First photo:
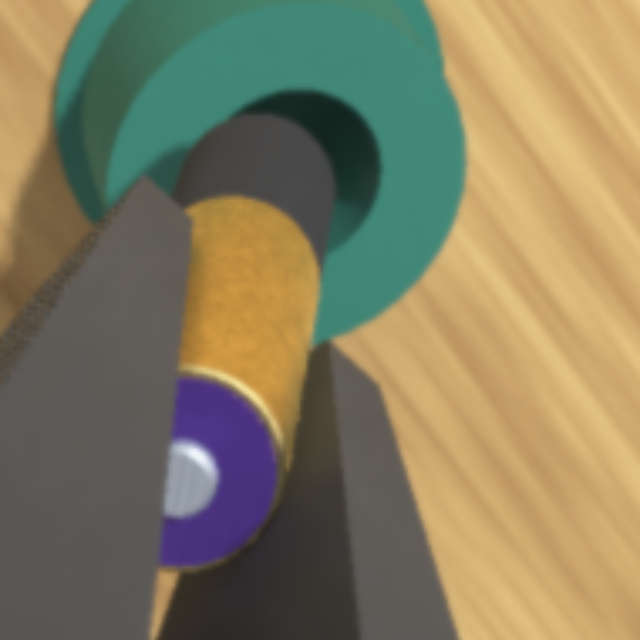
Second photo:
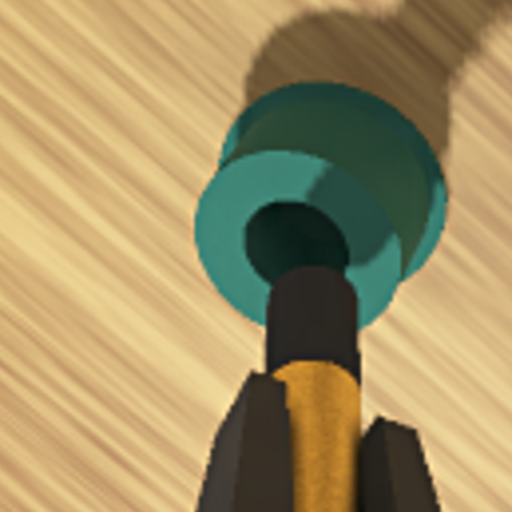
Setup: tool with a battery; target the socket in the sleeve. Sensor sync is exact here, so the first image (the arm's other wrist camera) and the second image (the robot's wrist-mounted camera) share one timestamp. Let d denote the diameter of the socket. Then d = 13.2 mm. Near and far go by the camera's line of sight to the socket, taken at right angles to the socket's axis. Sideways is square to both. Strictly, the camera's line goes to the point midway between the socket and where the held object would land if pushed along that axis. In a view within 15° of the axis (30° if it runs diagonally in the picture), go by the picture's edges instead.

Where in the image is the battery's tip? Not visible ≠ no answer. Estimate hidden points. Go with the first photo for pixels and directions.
(256, 189)
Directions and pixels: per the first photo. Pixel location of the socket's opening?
(290, 178)
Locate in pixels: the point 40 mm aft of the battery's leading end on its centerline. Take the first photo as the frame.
(189, 439)
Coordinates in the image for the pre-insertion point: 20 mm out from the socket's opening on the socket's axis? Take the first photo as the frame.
(353, 312)
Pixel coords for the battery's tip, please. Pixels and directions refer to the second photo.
(313, 301)
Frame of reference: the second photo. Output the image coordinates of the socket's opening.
(295, 249)
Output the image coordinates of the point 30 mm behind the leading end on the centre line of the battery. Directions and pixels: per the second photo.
(310, 479)
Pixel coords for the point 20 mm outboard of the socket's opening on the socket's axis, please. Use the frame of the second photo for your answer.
(238, 342)
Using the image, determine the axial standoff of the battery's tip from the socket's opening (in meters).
0.0076 m
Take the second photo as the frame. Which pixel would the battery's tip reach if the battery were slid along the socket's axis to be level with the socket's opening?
(332, 267)
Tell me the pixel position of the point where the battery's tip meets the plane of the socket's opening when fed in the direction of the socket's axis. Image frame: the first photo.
(236, 143)
